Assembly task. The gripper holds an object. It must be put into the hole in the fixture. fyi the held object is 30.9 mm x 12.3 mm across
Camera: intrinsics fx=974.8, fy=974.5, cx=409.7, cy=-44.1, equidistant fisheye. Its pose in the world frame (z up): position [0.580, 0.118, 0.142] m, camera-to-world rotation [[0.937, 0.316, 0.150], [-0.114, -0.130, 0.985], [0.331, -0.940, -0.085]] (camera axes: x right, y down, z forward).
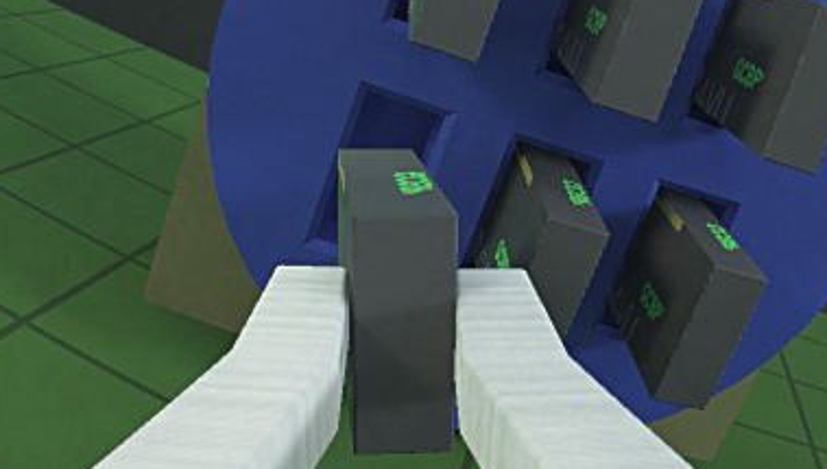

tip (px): (374, 237)
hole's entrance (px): (378, 181)
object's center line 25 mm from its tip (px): (386, 277)
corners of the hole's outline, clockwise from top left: (366, 91), (445, 118), (390, 266), (313, 241)
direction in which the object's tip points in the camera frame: [-0.10, 0.05, 0.99]
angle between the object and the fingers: 10°
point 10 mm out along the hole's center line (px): (377, 196)
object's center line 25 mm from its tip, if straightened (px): (369, 299)
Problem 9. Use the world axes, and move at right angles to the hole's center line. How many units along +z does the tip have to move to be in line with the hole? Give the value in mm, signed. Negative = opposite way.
-5
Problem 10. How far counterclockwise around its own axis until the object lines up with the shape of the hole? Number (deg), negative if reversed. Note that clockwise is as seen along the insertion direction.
-18
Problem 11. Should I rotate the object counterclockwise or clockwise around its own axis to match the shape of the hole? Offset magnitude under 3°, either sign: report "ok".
clockwise
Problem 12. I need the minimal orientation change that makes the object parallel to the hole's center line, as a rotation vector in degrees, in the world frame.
[9, -1, -3]
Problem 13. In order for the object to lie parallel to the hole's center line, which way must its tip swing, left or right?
right
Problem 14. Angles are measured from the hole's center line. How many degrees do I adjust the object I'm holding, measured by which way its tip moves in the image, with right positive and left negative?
5°
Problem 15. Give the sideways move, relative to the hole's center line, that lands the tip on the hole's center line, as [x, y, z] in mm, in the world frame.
[1.2, -0.1, -5.3]
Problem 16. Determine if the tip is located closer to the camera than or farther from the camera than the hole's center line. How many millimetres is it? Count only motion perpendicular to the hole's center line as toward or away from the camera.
5 mm closer
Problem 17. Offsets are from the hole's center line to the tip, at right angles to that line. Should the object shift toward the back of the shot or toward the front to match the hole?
Toward the back
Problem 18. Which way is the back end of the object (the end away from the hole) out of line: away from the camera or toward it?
Toward it
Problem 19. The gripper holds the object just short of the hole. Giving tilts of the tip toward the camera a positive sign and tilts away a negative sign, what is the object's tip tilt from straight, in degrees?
-9°
